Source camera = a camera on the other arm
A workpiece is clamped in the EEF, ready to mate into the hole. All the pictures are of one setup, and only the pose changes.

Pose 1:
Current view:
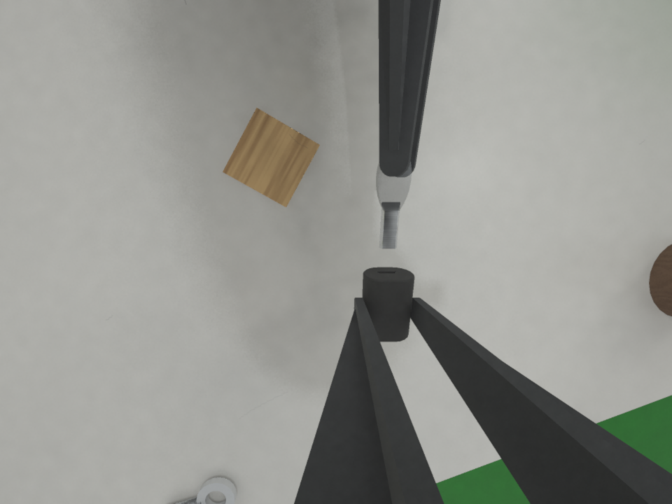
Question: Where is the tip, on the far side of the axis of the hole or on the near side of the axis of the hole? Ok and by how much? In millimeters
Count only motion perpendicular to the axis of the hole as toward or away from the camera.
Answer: 0.0 mm
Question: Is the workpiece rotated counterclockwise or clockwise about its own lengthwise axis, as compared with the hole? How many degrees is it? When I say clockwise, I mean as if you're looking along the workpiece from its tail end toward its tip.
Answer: 0.0°
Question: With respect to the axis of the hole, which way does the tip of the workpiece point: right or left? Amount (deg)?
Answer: 0.0°

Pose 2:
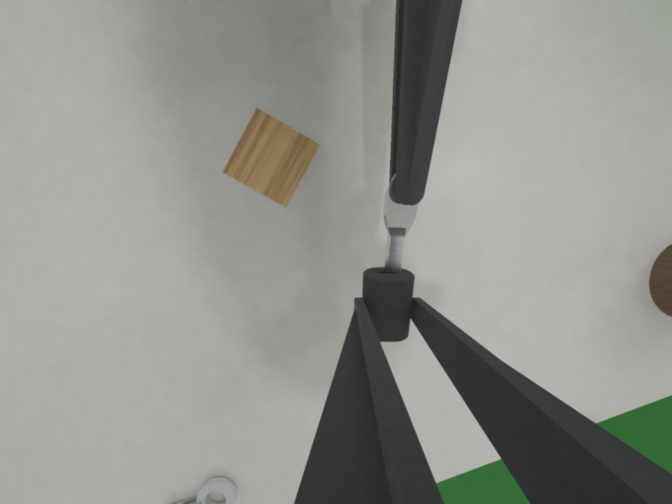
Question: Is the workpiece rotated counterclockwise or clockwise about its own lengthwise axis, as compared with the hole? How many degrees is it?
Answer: Counterclockwise, 3.7°
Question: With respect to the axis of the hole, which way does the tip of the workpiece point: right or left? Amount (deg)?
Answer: Left, 1.8°

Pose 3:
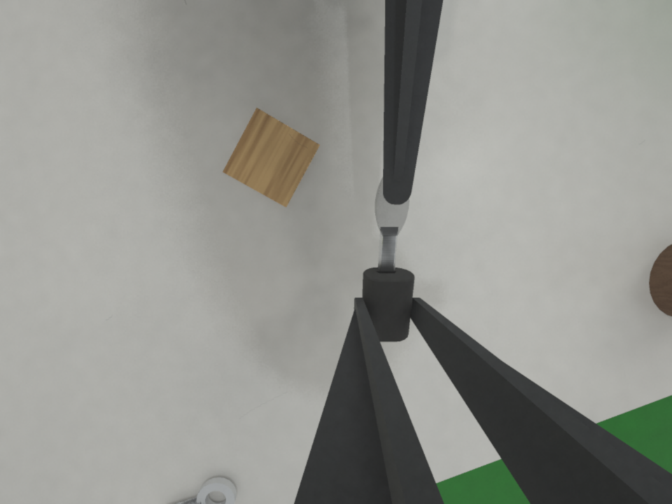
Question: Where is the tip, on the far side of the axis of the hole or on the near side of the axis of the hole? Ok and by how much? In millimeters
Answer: 0.0 mm
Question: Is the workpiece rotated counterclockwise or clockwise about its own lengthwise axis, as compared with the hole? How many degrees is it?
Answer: 0.0°
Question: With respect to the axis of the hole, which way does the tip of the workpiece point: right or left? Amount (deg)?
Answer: Left, 0.3°

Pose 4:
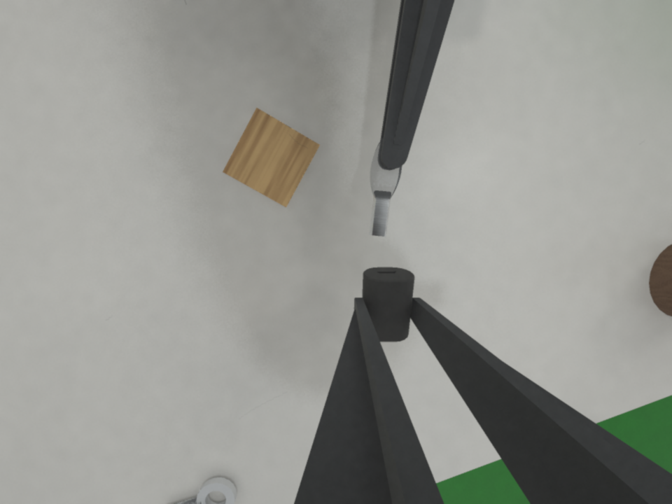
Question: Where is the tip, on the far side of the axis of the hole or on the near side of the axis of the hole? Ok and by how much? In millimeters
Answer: Far side, 2.9 mm
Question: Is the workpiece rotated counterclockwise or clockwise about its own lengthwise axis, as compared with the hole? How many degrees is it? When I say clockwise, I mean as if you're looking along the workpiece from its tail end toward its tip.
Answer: Clockwise, 2.5°
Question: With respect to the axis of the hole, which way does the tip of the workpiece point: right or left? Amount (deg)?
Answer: Left, 3.1°
